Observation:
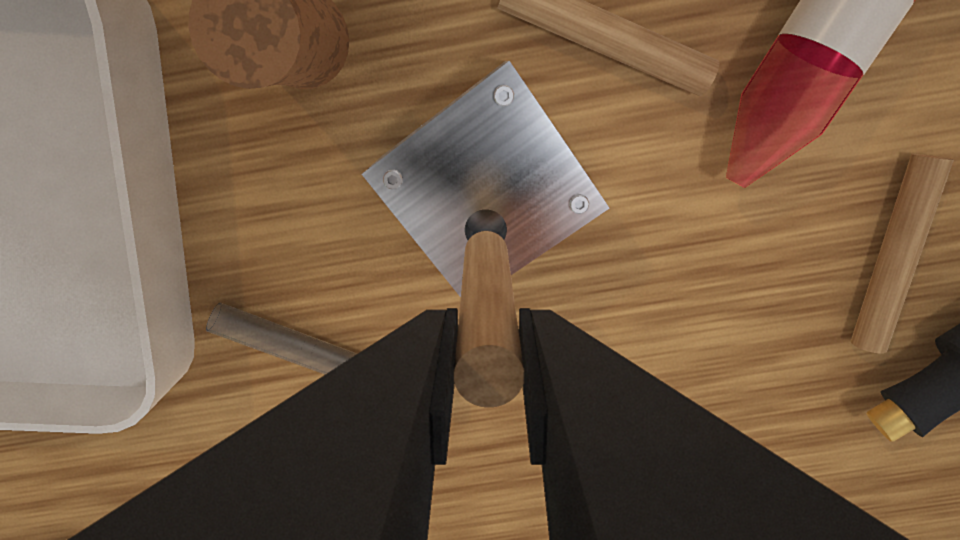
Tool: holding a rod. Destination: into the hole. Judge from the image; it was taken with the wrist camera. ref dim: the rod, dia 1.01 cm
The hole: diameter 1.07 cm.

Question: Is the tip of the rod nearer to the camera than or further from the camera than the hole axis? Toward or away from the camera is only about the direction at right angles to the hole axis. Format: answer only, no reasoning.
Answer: further
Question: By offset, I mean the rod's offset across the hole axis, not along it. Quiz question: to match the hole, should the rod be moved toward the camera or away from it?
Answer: Toward it
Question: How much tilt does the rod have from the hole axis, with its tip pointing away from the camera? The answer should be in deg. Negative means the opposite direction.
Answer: 0.0
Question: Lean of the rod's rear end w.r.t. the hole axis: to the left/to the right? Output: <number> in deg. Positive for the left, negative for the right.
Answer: -0.4
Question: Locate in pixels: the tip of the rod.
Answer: [486, 251]
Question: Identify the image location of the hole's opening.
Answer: [485, 230]
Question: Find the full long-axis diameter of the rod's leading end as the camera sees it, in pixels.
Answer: 42
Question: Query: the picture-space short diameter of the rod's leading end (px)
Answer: 40
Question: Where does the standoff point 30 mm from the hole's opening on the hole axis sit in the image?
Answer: [485, 268]
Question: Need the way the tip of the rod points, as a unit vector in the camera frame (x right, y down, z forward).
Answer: [-0.01, -0.33, 0.95]
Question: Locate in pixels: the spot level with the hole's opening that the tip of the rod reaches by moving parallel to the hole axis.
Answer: [486, 239]
